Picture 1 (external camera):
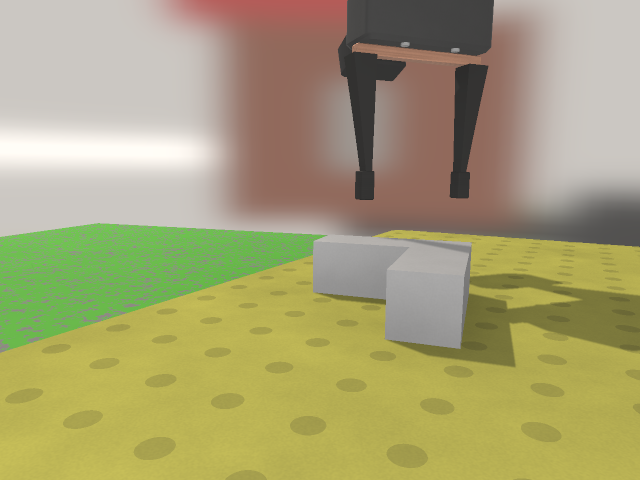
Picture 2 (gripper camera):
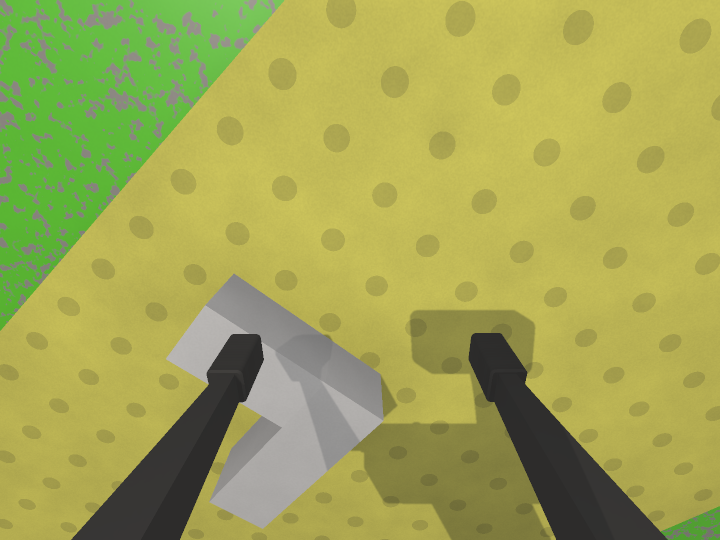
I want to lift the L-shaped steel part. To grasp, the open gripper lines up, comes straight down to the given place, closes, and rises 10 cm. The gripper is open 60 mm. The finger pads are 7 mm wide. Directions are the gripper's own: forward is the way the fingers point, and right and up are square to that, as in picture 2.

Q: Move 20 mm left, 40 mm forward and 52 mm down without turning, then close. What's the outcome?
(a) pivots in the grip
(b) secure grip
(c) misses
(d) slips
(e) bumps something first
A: b
